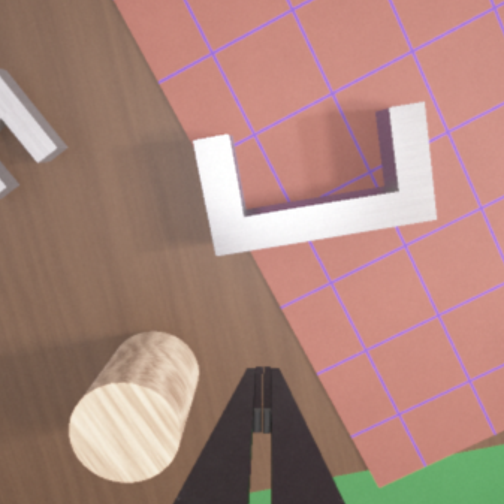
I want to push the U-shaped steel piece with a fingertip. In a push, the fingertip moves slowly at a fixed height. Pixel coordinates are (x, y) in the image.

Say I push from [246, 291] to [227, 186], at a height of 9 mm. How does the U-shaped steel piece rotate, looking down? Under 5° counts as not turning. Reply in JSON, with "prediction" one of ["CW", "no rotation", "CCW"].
{"prediction": "CW"}
